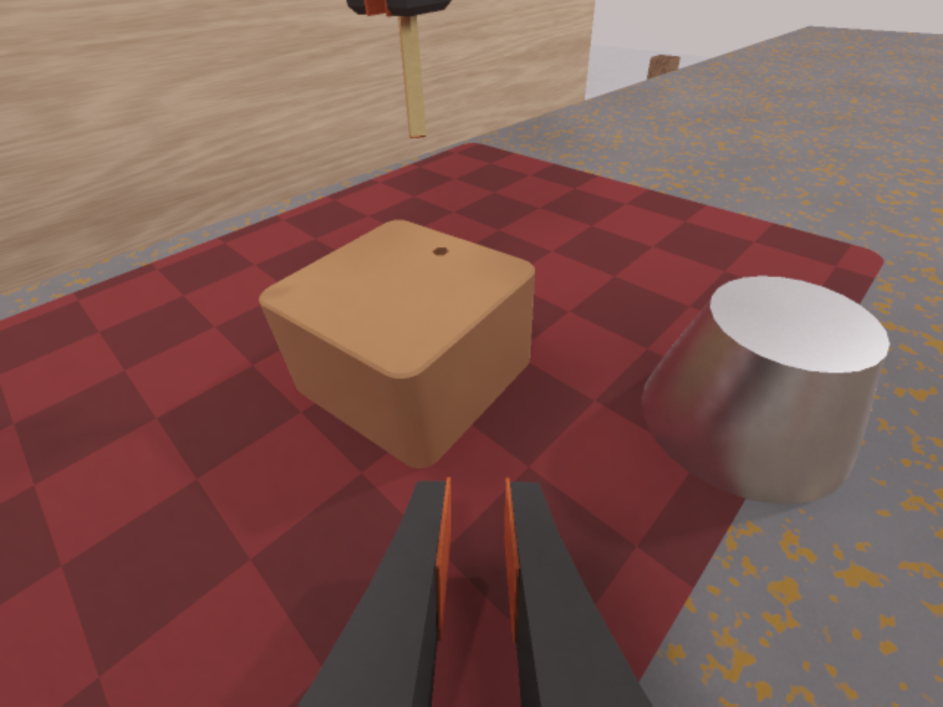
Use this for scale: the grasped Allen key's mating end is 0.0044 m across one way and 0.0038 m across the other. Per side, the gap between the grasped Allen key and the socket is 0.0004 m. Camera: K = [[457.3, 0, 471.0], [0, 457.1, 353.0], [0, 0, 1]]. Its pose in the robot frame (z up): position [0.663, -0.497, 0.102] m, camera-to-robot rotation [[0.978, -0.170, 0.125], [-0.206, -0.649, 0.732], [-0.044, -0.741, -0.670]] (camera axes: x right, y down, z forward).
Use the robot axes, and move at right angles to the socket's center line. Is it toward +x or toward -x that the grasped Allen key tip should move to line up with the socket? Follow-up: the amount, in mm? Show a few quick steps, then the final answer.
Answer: Move to the right ≈ 2.8 mm, along [1.00, -0.10, 0.00]
Move away from the viewer ≈ 2.0 mm, along [0.10, 1.00, 0.00]
x: 2.8 × 1.0 + 2.0 × 0.1 = 3.0 mm
Answer: +x, 3.0 mm

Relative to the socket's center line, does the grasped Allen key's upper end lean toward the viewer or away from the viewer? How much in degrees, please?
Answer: Away, 20°

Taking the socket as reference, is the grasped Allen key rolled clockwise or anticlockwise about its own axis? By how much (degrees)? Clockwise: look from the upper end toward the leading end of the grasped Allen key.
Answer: Hard to tell from this view: probably between 8° clockwise and 31° anticlockwise. I'd look again from closer, or from another side.

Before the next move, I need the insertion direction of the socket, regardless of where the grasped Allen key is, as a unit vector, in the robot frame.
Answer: [0.00, 0.00, -1.00]

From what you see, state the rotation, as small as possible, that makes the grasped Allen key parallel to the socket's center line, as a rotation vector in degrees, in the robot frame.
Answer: [20, -4, 0]

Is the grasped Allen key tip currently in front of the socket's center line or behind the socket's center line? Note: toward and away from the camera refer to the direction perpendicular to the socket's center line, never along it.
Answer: In front

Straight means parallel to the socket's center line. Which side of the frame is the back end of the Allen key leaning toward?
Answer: Right

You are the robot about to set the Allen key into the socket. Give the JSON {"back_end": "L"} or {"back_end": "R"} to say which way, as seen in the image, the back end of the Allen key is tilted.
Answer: {"back_end": "R"}

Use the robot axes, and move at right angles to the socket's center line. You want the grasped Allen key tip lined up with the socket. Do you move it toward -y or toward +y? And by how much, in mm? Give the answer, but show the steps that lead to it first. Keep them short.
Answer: Move to the right ≈ 2.8 mm, along [1.00, -0.10, 0.00]
Move away from the viewer ≈ 2.0 mm, along [0.10, 1.00, 0.00]
y: 2.8 × -0.1 + 2.0 × 1.0 = 1.7 mm
Answer: +y, 1.7 mm
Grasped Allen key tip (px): (417, 137)
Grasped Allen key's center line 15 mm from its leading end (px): (411, 66)
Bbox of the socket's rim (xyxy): [432, 247, 448, 255]
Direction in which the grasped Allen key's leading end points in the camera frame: [0.05, 0.93, 0.37]

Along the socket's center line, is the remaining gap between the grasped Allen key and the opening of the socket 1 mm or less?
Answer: No
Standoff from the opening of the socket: 32.7 mm
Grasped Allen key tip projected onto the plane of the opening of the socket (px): (431, 255)
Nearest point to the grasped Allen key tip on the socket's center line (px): (428, 134)
